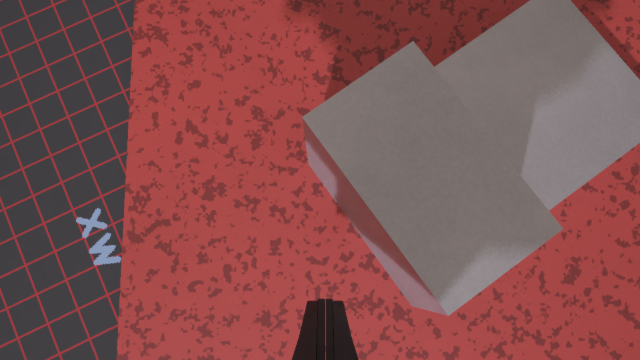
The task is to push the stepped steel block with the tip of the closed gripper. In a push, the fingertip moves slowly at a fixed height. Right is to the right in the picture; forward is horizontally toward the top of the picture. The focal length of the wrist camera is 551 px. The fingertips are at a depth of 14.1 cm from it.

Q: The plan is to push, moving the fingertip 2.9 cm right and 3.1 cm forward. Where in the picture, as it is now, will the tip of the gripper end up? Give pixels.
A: (435, 189)

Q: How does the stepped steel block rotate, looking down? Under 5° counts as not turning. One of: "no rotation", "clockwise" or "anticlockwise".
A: no rotation

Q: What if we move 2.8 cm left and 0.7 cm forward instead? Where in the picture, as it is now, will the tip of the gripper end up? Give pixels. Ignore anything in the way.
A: (215, 283)

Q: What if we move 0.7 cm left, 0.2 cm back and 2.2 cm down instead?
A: (300, 314)

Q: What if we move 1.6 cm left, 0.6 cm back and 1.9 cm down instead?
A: (270, 329)

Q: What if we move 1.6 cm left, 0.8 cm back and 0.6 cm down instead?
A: (263, 339)

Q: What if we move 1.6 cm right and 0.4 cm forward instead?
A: (385, 293)

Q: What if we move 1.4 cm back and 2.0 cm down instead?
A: (325, 359)
